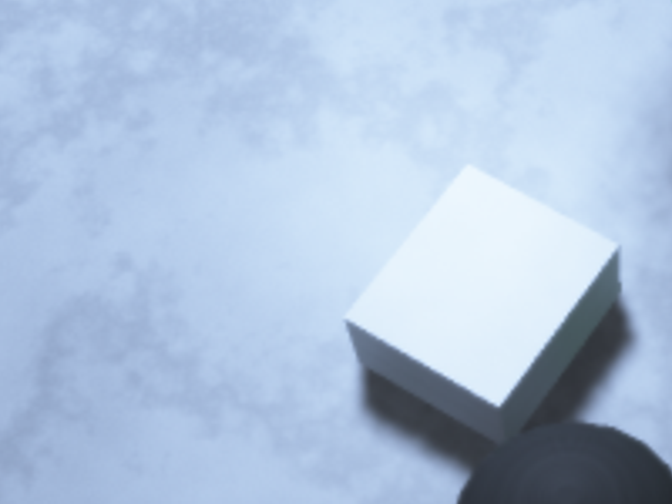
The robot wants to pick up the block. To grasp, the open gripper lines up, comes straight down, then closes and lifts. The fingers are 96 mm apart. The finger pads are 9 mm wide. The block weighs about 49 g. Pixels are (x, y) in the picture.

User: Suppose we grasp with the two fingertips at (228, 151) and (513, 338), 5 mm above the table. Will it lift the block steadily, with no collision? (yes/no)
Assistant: no
